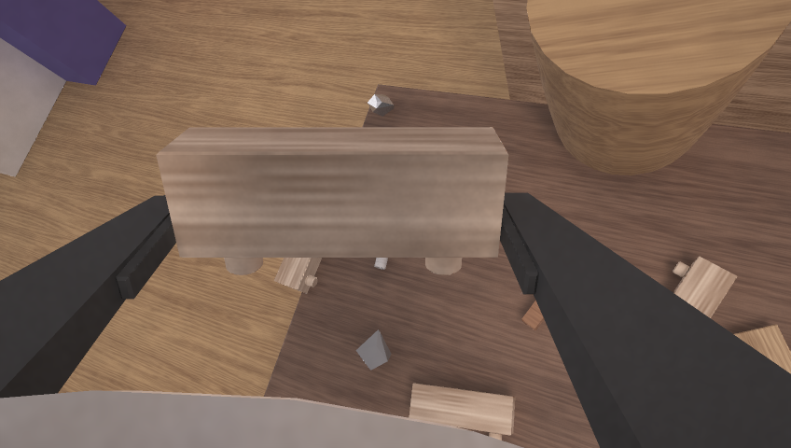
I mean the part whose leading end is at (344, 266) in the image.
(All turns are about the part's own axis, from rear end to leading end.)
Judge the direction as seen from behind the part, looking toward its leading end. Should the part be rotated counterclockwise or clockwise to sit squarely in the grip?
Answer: counterclockwise
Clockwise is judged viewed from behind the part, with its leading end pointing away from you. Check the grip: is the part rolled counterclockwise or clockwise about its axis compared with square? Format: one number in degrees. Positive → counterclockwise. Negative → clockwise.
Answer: -2
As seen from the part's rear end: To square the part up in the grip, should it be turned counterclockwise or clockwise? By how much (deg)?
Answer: 2° counterclockwise
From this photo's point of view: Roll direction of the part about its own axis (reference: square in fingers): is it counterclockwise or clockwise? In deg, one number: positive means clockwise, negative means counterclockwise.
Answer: 2
